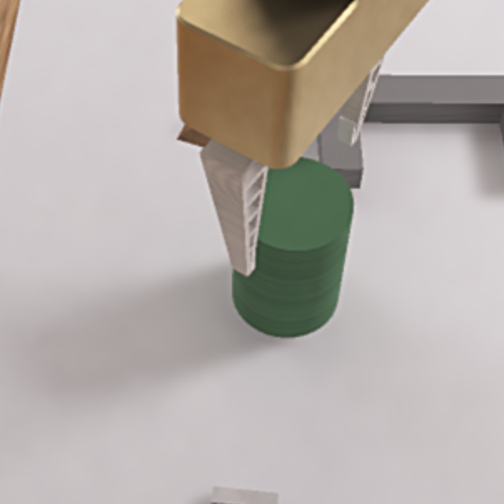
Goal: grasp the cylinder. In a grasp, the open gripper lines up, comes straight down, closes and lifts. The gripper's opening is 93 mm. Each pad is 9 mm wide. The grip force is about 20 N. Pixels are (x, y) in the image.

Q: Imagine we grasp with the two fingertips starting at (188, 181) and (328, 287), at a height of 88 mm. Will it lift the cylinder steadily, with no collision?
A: No.
